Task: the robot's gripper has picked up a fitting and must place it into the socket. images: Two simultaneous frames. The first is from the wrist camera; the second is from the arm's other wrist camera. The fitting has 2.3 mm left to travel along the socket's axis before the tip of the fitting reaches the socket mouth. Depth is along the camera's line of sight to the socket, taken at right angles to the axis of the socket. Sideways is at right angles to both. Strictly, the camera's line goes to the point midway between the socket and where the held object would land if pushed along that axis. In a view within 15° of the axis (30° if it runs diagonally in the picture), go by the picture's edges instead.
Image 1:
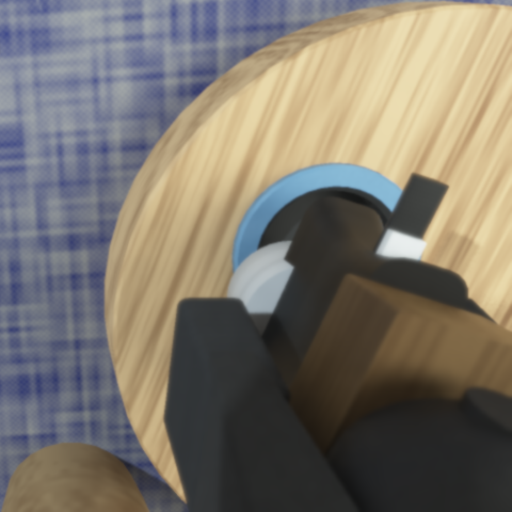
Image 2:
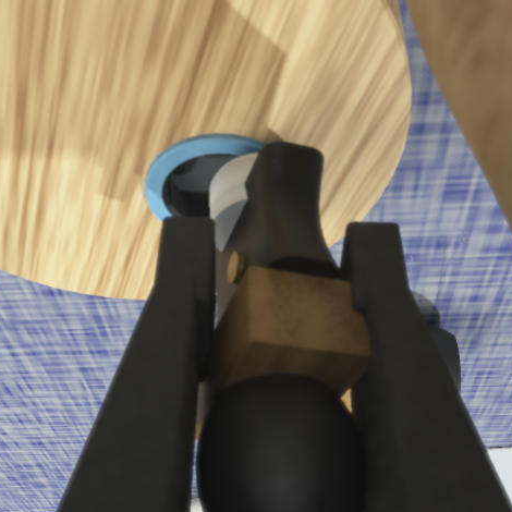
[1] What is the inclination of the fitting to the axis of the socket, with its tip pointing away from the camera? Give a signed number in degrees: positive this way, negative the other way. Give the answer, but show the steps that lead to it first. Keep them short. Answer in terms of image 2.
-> Tip at (259, 187)
50 mm back along its center line: (280, 474)
If it were straight, that would be at (260, 475)
The difference has a component of 0.7 px closer to the camera
At about 2.88 px/mm, that's 0.7 / 2.88 = 0.2 mm
Its back end leans asin(0.2 / 50) = 0° that way
Answer: 0
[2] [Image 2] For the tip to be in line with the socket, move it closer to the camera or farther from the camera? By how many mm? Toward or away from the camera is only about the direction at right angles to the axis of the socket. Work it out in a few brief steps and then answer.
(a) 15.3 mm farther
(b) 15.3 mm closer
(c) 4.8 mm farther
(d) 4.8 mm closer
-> Image 2: tip at (259, 187), socket at (221, 196)
Image 1: tip at (285, 293), socket at (328, 255)
Let g be the gap along the axis, d the offset away from image 2's camera, and s the offset to the right in image 2
s ≈ 6.4 mm
In image 2 it looks -1.7 mm out along the axis: 0.74 g + 0.67 d - 0.02 s = -1.7
In image 1 it looks -0.3 mm out along the axis: 0.51 g - 0.56 d - 0.65 s = -0.3
Solving: g = 2.3 mm, d = -4.8 mm
Answer: c
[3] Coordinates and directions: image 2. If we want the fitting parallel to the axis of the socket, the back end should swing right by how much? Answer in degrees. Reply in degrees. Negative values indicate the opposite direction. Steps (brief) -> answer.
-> Tip at (259, 187)
50 mm back along its center line: (280, 474)
If it were straight, that would be at (260, 475)
The difference has a component of 20.0 px right
At about 7.73 px/mm, that's 20.0 / 7.73 = 2.6 mm
Its back end leans asin(2.6 / 50) = 3° that way, so its tip points left
Answer: -3
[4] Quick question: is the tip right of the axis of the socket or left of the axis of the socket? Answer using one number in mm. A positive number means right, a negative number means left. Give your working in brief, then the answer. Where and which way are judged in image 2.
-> Tip at (259, 187), socket at (221, 196)
Gap along the axis ≈ 2.3 mm
Pushed straight in, it lands at (259, 176)
Its miss has a component of 37.8 px right
Scale that way ≈ 5.91 px/mm
Offset = 37.8 / 5.91 = 6.4 mm
Answer: 6.4
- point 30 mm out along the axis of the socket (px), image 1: (446, 361)
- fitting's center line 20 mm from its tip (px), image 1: (336, 366)
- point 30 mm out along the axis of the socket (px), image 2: (216, 346)
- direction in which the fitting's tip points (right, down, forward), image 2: [-0.03, -0.84, 0.54]
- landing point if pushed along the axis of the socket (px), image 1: (279, 287)
